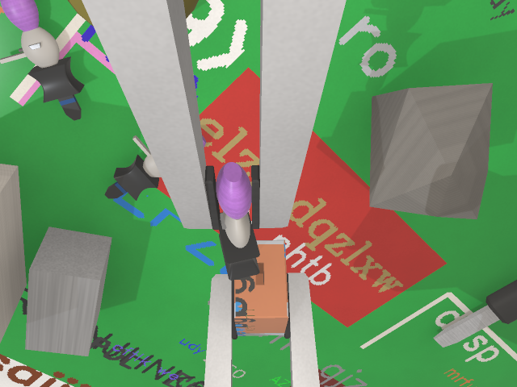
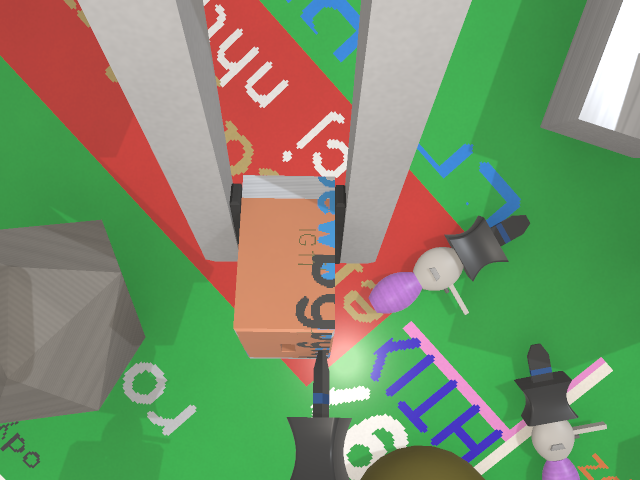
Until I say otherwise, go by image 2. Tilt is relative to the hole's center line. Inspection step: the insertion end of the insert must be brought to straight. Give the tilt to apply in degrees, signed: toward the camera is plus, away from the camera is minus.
-4°
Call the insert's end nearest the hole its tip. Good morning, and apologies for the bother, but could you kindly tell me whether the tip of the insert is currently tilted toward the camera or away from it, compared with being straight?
Toward
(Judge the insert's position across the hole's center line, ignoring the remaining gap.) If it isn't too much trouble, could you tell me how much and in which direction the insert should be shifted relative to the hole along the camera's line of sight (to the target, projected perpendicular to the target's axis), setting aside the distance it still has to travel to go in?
1 mm toward the camera
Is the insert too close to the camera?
No.
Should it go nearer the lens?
Yes
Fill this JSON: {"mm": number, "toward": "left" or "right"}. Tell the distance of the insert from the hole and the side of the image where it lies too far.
{"mm": 6, "toward": "right"}
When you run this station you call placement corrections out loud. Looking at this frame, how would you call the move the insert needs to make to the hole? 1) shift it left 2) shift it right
1
